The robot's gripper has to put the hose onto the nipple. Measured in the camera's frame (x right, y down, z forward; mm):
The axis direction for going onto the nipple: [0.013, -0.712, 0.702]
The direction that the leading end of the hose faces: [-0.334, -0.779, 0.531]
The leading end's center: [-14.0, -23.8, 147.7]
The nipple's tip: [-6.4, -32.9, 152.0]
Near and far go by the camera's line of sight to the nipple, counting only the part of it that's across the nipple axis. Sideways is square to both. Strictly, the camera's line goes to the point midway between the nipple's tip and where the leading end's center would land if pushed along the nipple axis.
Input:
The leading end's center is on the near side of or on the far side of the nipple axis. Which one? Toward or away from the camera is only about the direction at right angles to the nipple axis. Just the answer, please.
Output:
far side
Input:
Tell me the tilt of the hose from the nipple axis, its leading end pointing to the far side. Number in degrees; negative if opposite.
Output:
-7
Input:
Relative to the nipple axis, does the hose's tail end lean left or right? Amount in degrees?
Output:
21° right
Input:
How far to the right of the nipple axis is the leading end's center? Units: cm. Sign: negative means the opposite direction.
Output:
-0.70
